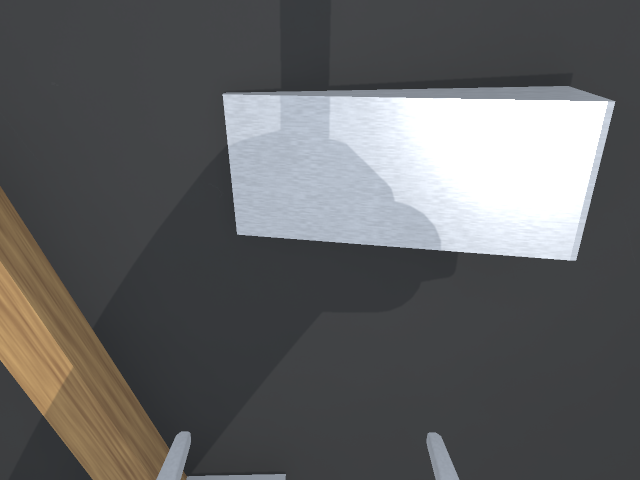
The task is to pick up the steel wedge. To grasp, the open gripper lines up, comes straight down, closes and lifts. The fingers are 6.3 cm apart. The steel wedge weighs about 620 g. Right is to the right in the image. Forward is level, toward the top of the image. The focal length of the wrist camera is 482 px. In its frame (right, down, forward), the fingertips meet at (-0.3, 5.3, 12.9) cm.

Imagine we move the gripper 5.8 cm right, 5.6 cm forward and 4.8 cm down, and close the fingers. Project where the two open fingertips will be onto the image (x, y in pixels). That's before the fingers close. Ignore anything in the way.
(395, 176) and (598, 178)

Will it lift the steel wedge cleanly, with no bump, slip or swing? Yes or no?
No

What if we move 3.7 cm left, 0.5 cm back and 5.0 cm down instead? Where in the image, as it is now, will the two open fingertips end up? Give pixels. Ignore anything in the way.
(121, 334) and (294, 336)

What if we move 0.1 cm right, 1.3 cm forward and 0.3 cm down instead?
(190, 390) and (432, 391)
